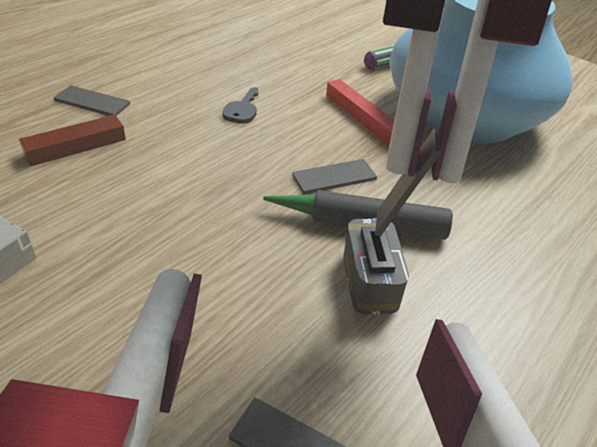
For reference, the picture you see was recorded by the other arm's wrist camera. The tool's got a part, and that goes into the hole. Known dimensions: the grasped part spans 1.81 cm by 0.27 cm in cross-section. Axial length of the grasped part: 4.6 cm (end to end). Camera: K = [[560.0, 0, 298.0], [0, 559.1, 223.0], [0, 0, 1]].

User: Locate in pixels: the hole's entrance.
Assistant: x=378, y=245
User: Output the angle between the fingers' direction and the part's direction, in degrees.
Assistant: 21
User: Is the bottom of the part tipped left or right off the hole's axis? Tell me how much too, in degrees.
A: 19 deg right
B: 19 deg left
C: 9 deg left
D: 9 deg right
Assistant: B
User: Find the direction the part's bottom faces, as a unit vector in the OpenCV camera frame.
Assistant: [-0.41, 0.70, 0.59]
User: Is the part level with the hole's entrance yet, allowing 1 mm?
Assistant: no
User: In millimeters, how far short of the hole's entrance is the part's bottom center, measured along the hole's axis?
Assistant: 11.7 mm
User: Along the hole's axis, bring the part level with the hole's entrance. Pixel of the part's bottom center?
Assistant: x=374, y=242
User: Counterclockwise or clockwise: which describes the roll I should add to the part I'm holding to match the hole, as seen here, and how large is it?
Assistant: Counterclockwise, 16°.
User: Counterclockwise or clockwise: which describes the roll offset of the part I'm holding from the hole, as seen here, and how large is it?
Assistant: Clockwise, 16°.
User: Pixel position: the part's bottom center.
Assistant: x=378, y=223
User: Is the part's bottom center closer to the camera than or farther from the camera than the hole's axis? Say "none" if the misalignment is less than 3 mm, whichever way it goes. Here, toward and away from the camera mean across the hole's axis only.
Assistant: none
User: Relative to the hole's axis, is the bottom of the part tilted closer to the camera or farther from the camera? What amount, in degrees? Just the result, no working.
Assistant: 8 deg closer
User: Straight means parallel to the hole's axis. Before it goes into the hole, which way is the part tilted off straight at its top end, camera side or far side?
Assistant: Far side
